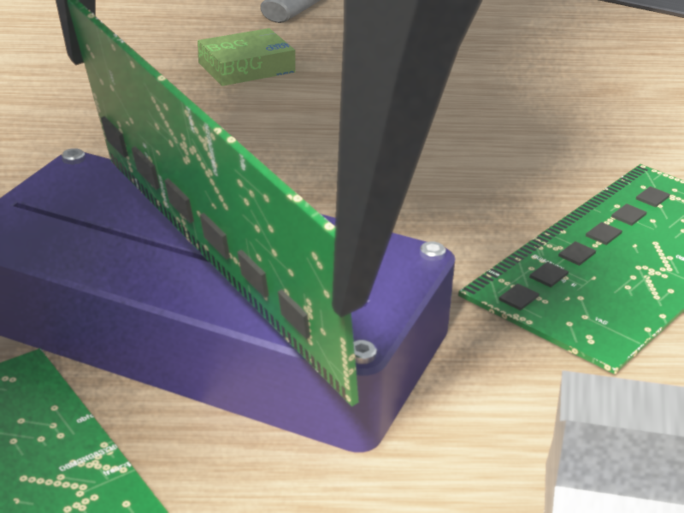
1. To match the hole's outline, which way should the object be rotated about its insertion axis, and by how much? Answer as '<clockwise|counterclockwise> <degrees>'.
counterclockwise 29
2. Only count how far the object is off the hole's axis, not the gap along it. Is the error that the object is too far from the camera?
No
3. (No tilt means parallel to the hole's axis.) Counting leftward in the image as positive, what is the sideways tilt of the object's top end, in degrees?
7°
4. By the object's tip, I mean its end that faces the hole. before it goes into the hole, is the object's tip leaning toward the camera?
no
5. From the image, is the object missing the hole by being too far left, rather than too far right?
No
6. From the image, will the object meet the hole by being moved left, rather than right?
Yes
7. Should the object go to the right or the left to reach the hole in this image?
The left
